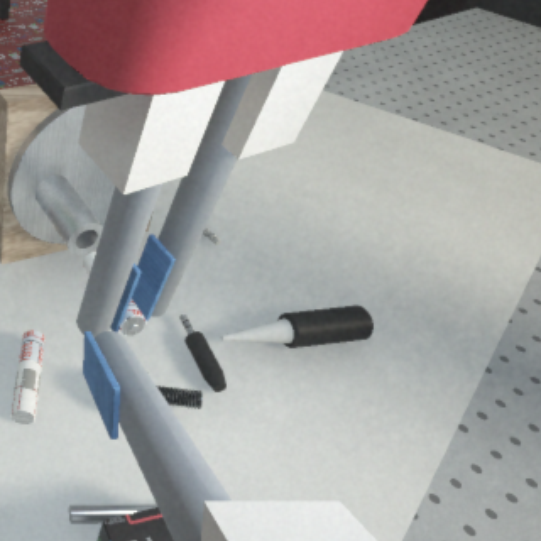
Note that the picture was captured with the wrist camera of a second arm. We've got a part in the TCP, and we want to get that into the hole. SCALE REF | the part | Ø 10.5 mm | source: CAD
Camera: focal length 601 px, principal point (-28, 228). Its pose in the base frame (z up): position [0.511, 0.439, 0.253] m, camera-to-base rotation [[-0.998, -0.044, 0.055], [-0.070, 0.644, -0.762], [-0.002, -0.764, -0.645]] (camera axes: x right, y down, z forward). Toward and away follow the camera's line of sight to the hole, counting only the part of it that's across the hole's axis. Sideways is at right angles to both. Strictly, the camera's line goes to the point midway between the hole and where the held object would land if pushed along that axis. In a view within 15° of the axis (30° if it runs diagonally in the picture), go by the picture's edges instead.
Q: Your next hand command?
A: Swing the part's back end 2° right and 10° away from the camera, pivoting on its tip. Move the part 3 mm right and 4 mm towards the camera. Then push it straight in.
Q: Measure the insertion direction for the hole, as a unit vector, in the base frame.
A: [0.37, -0.93, 0.00]
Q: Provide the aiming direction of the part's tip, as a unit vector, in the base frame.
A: [0.26, -0.96, -0.13]
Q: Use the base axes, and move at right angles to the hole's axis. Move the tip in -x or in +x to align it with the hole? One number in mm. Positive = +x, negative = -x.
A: 0
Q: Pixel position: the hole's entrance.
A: (86, 239)
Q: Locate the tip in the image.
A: (93, 260)
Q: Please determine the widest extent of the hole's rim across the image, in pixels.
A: 25
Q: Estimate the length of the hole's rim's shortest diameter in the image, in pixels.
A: 16
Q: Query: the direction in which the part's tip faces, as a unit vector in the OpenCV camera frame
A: [-0.19, -0.53, 0.83]
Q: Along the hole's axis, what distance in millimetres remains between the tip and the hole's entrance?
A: 9 mm
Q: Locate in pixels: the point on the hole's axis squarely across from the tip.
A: (95, 251)
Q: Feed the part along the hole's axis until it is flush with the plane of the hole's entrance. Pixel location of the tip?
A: (84, 248)
